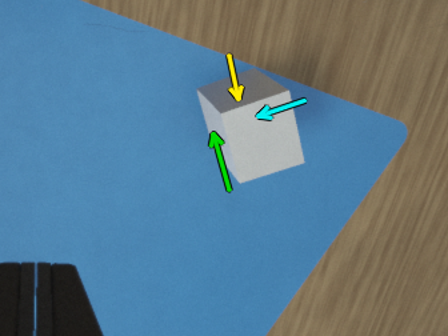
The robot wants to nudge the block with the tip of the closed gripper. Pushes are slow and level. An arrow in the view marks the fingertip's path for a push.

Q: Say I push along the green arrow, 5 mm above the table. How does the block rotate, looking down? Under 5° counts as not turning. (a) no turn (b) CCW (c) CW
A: c
